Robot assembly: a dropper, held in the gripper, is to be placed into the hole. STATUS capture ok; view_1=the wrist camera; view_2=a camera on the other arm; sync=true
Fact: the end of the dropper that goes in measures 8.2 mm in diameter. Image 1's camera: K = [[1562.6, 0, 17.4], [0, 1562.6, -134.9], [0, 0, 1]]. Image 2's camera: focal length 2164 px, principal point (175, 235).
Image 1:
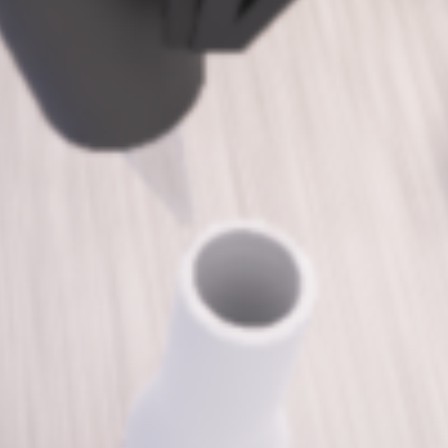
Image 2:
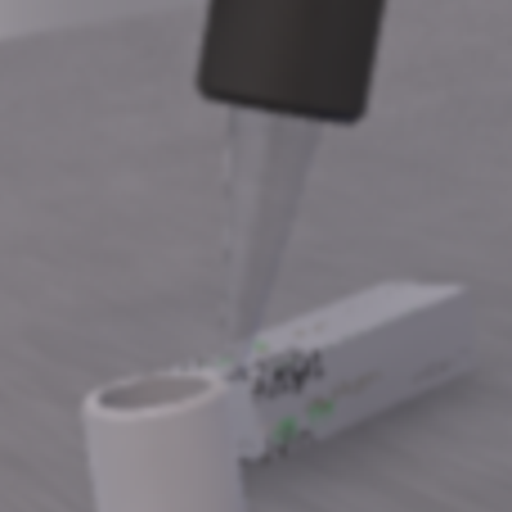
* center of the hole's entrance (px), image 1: (247, 277)
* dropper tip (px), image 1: (187, 218)
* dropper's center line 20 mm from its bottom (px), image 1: (131, 99)
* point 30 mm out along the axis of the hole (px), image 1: (293, 86)
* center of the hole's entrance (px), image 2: (154, 392)
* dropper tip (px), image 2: (230, 378)
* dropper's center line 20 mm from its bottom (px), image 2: (272, 140)
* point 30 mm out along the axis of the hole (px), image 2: (103, 40)
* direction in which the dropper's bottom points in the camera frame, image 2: [-0.17, 0.98, 0.08]
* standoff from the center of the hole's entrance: 1.1 mm
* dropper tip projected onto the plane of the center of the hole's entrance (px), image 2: (232, 391)
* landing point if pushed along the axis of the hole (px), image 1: (186, 224)
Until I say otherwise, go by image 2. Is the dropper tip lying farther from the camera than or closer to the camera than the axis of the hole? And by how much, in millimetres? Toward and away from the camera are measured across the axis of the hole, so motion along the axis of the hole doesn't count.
3.5 mm closer
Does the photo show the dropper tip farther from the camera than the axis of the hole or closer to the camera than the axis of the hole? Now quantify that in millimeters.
3.5 mm closer
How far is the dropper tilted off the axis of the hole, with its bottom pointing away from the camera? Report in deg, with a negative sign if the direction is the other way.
-5.5
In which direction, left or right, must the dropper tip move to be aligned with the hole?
left
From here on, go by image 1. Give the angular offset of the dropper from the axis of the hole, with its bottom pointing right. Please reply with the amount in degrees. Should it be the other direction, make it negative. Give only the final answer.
18.2
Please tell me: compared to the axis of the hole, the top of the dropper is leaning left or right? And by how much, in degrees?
18.2 degrees left
